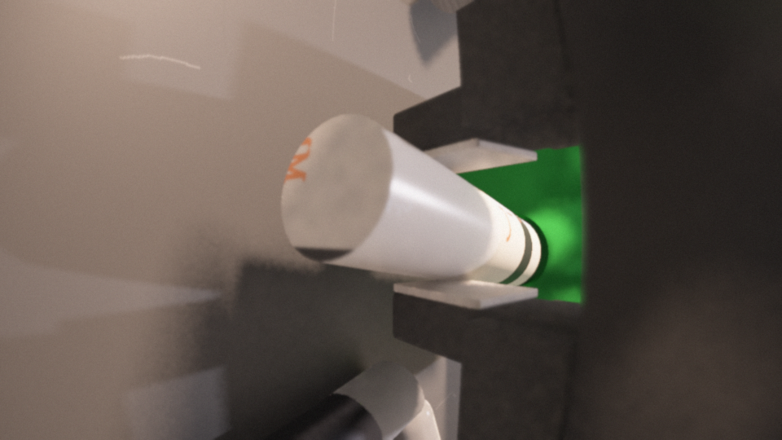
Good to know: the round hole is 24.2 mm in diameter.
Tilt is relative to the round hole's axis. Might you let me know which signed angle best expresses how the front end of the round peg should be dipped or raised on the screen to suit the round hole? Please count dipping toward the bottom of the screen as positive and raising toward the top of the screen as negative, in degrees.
-8°

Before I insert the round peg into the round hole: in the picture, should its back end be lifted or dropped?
Dropped

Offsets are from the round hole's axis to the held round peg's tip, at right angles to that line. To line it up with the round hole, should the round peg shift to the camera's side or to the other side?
the other side

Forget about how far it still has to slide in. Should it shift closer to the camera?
No

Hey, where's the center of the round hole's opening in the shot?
(511, 252)

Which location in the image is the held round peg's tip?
(505, 252)

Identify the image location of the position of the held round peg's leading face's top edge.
(506, 217)

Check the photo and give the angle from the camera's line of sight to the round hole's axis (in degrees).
18

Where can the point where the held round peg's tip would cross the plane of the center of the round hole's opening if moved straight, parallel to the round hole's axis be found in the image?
(513, 252)
